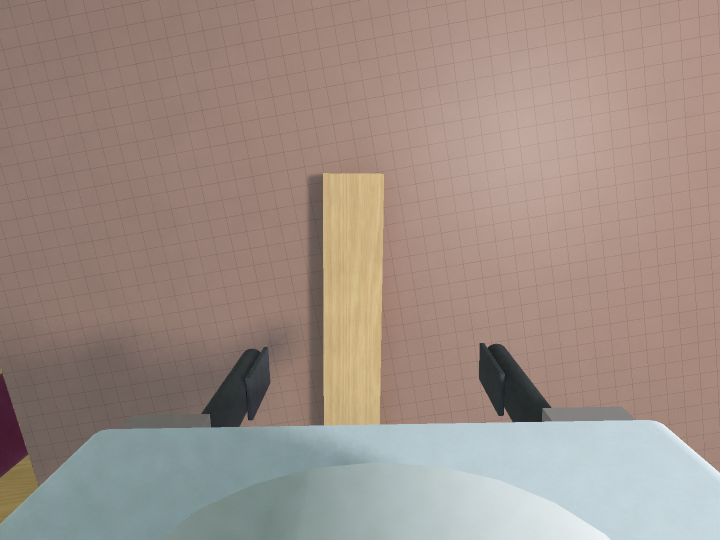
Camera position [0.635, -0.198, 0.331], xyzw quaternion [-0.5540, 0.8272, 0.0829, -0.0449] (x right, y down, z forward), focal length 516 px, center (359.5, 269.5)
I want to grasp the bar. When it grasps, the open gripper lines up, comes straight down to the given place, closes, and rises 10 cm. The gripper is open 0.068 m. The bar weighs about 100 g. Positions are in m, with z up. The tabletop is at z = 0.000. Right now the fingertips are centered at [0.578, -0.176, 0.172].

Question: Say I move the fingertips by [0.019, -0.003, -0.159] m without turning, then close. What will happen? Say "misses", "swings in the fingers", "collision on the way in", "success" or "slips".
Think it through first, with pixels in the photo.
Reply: Open fingertips: [310, 242] and [419, 239]
Their height above the table: 0.013 m
Way in: clear.
The fingers overlap it by 0.010 m from their tips.
Width at the pads: 0.036 m
Once gripped, the pads press on it about 5° from head-on.
Weight: about 100 g
Center of mass: [352, 335], 0.062 m horizontally from the middle of where it's gripped
The pads can hold that.
Answer: success

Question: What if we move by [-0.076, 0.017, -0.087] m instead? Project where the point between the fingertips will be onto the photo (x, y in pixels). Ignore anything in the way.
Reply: [396, 442]

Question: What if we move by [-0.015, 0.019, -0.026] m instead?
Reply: [342, 390]
